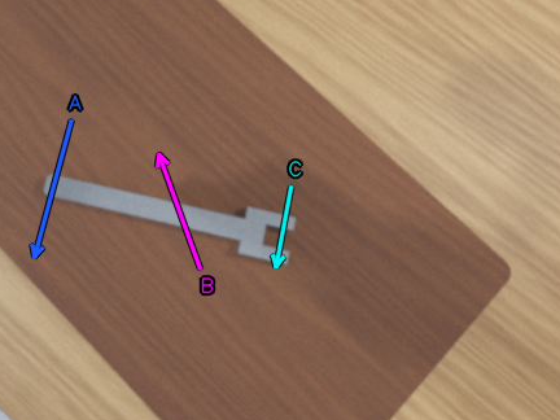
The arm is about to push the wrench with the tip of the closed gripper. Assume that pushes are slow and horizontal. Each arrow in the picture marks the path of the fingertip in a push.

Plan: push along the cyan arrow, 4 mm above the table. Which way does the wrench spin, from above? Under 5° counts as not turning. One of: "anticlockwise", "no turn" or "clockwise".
clockwise
